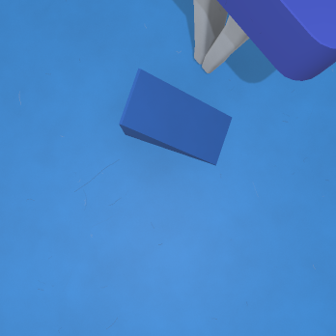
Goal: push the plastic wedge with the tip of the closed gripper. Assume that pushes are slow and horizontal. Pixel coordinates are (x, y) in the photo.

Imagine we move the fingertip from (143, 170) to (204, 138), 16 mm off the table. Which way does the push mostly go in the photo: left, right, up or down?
right

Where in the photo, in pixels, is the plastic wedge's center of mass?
(165, 117)

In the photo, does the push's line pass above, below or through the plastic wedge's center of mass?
Below it

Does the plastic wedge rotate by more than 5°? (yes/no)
yes
